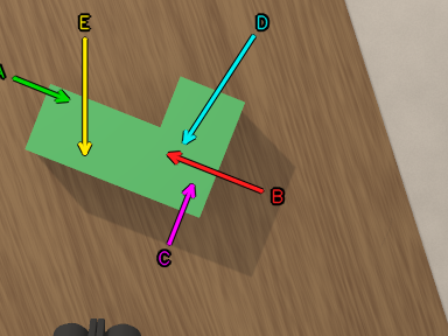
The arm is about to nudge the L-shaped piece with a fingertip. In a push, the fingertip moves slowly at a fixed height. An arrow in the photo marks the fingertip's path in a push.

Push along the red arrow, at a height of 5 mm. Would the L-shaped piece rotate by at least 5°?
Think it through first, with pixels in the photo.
The push goes from (261, 191) to (169, 154).
In the photo, it goes mostly left.
The center of mass is at (142, 144).
The push's line passes through the center of mass.
Pushing left, through the center of mass, slides it with almost no turn.
Answer: No.
